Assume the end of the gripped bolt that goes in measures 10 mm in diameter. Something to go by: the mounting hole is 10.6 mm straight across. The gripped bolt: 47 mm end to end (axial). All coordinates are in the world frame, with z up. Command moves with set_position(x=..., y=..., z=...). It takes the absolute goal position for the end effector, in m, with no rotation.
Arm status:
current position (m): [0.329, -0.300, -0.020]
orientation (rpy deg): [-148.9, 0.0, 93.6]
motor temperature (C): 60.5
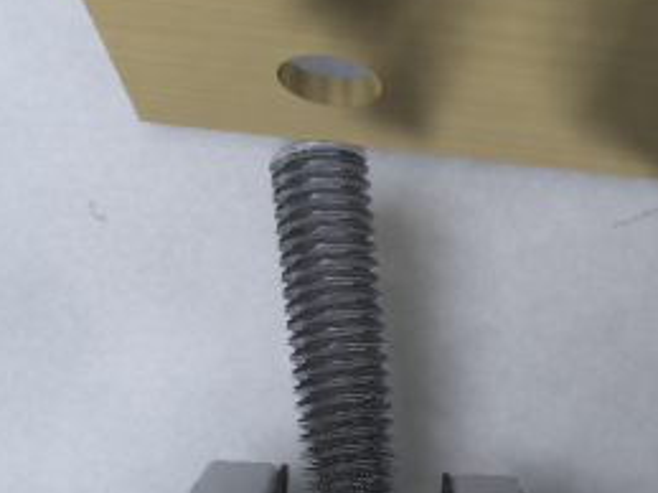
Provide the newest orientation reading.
[-148.9, 0.0, 93.6]
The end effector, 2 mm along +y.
set_position(x=0.329, y=-0.298, z=-0.020)
